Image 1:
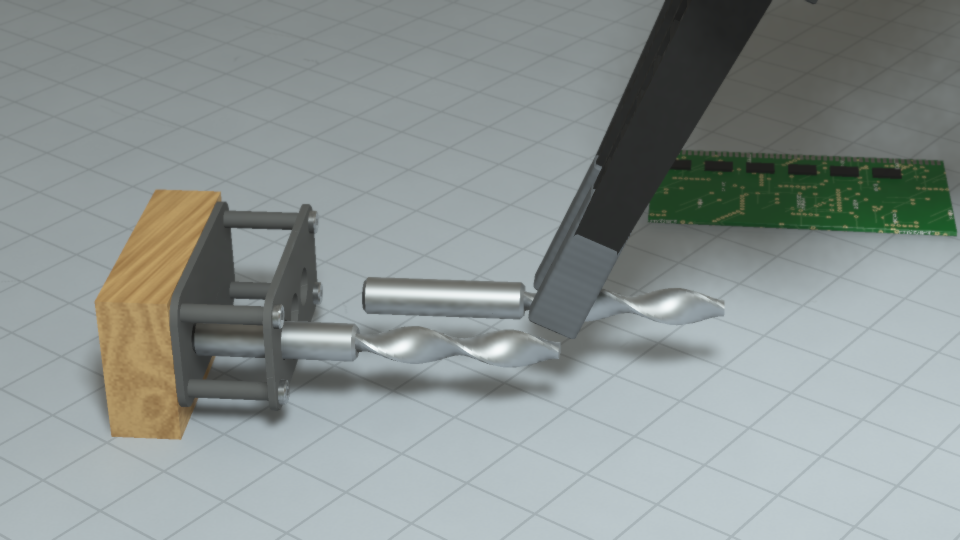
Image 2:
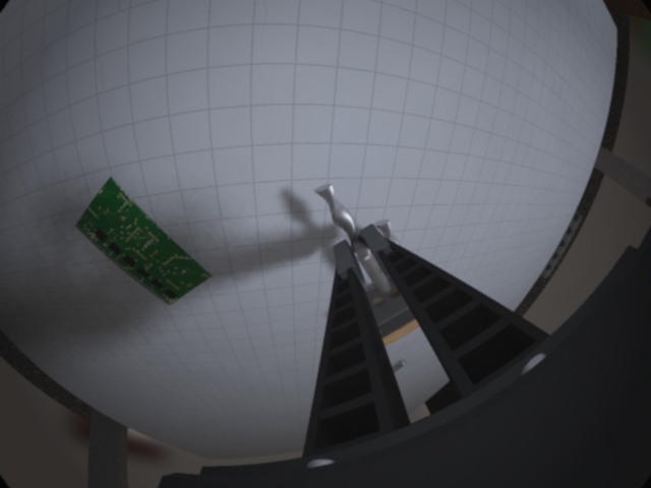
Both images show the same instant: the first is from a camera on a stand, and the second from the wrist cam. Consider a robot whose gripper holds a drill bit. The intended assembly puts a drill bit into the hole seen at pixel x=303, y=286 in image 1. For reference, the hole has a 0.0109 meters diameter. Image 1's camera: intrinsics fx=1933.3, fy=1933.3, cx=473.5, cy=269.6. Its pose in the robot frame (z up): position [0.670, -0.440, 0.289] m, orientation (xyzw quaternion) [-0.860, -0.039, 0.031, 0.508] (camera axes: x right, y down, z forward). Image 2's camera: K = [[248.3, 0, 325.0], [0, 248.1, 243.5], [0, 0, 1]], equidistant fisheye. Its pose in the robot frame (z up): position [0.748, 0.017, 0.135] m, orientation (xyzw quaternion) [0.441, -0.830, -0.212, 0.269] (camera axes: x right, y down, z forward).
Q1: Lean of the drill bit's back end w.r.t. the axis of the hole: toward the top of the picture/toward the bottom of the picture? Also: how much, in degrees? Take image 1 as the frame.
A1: 0 degrees

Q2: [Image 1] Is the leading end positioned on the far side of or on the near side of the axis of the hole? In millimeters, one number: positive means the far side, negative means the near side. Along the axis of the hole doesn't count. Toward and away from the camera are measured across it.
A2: -10
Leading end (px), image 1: [364, 295]
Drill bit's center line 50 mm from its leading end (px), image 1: [545, 301]
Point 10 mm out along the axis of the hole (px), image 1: [339, 288]
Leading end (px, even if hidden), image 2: [384, 287]
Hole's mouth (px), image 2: [378, 301]
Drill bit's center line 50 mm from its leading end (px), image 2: [360, 247]
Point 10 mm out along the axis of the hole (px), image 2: [374, 296]
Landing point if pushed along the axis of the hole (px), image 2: [391, 299]
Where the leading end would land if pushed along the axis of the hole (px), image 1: [296, 292]

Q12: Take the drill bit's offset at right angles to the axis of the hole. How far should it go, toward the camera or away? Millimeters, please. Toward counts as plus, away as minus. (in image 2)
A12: -4 mm
